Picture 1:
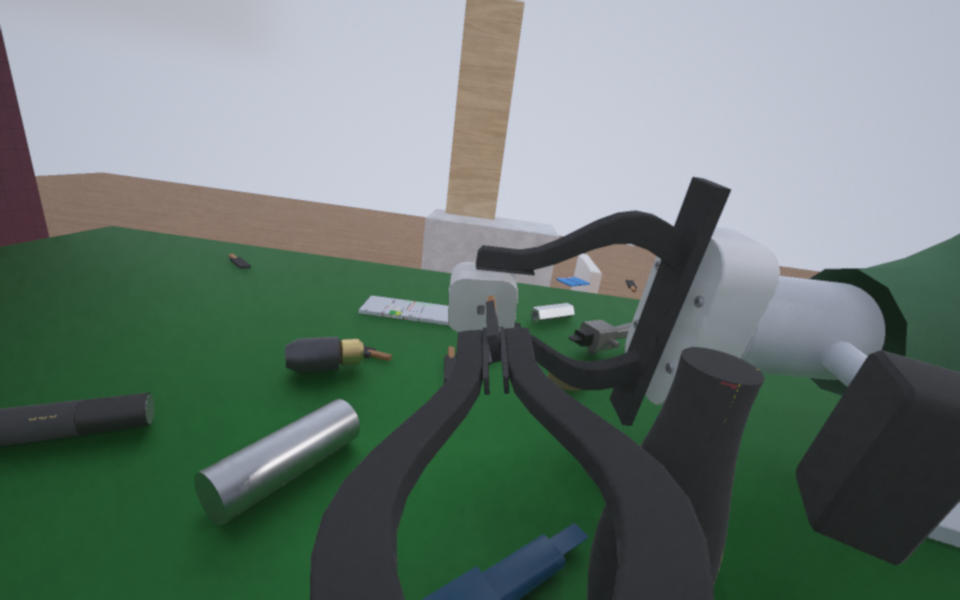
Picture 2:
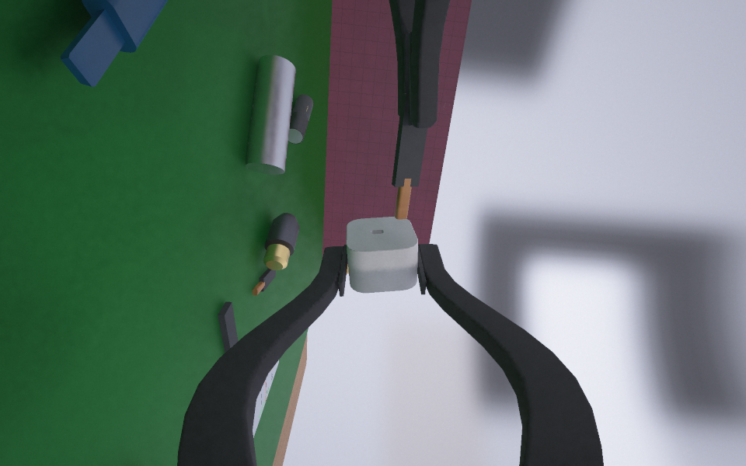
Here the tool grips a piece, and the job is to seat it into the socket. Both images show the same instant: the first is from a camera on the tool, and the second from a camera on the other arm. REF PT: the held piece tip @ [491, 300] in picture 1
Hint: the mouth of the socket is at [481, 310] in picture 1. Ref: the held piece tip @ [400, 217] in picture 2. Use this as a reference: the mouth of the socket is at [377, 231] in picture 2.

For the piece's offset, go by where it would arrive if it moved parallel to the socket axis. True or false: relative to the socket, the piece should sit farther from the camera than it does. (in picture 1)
True

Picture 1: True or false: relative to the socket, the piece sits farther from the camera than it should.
False

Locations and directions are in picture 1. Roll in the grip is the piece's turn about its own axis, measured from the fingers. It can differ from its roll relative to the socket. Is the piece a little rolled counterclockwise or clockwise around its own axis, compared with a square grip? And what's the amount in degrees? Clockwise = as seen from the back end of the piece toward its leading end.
counterclockwise, 8°

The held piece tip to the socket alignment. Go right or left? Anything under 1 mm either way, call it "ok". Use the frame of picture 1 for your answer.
left

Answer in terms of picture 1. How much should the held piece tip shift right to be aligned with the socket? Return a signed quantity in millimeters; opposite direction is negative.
-4.3

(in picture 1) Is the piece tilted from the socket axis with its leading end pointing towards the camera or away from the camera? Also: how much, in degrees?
away, 8°

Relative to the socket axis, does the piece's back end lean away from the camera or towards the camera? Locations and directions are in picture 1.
towards

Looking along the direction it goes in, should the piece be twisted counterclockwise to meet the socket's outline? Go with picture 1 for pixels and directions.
No.

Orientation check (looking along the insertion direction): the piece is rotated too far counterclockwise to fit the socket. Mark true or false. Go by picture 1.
True
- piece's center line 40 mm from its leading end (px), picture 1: [494, 345]
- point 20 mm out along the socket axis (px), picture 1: [481, 335]
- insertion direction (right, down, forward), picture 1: [0.00, -0.47, 0.88]
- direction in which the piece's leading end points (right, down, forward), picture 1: [0.00, -0.35, 0.94]
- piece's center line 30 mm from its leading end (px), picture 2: [412, 134]
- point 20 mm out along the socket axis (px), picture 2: [375, 182]
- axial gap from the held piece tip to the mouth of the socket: 6.9 mm
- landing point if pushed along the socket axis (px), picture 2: [400, 234]
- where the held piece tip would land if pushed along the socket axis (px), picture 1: [490, 292]
